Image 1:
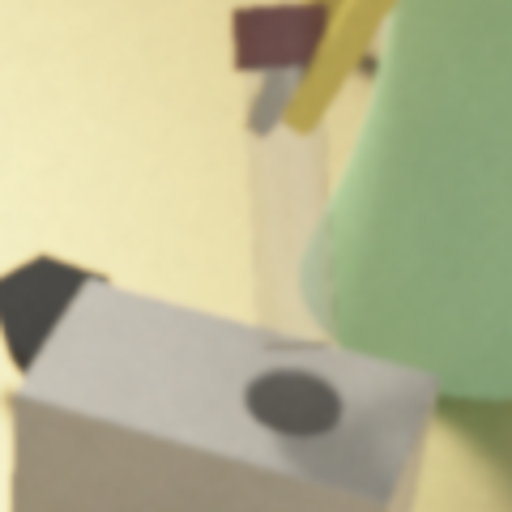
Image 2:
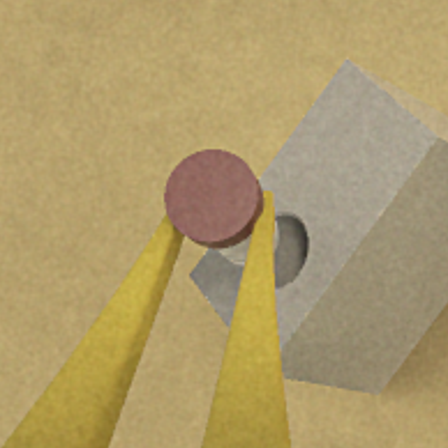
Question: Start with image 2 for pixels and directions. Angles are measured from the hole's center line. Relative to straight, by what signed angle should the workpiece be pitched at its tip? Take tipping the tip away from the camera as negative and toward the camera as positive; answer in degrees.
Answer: +34°
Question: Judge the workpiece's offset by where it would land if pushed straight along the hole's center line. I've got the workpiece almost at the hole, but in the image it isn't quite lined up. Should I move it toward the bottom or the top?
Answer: bottom
